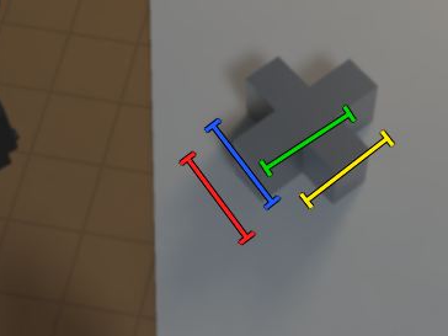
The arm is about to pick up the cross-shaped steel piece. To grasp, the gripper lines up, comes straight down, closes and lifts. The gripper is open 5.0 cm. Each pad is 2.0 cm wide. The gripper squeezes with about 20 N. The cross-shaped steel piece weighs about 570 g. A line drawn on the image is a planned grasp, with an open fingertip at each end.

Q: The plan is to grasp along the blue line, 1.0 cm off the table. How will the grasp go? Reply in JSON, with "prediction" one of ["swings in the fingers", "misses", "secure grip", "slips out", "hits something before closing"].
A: {"prediction": "secure grip"}
